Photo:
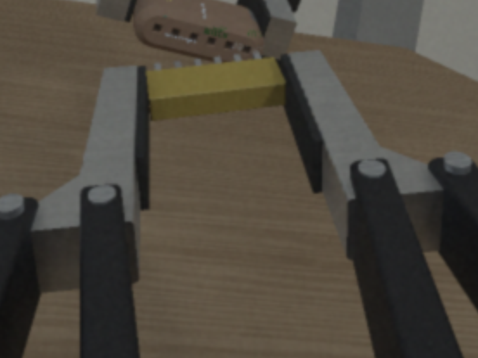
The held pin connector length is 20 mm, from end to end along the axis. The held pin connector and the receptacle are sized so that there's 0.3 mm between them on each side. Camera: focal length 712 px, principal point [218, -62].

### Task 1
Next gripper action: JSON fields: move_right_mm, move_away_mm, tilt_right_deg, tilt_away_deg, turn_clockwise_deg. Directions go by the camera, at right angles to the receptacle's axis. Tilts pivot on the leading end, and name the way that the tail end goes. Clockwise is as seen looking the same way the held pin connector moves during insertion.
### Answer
{"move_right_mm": 0.0, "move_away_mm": 0.0, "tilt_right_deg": -2, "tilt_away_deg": -1, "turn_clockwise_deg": 20}
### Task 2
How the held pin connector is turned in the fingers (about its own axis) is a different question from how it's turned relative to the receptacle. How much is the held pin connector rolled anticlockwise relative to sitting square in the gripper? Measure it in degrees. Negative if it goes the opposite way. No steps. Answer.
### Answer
0.0
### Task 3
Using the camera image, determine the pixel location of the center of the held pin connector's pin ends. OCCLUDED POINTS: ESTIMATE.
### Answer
[207, 60]
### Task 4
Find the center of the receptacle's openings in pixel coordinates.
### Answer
[202, 39]
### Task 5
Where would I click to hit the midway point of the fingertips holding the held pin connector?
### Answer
[214, 82]
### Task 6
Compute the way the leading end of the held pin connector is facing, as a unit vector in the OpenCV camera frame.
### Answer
[-0.15, -0.32, 0.94]
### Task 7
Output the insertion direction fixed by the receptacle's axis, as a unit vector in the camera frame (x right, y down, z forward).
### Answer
[-0.11, -0.31, 0.95]
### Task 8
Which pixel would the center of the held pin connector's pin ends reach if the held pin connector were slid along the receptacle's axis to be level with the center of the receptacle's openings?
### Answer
[202, 39]
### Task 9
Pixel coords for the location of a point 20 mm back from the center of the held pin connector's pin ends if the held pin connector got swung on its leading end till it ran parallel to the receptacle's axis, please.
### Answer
[215, 101]
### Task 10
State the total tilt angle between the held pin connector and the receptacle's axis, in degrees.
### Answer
2.2°
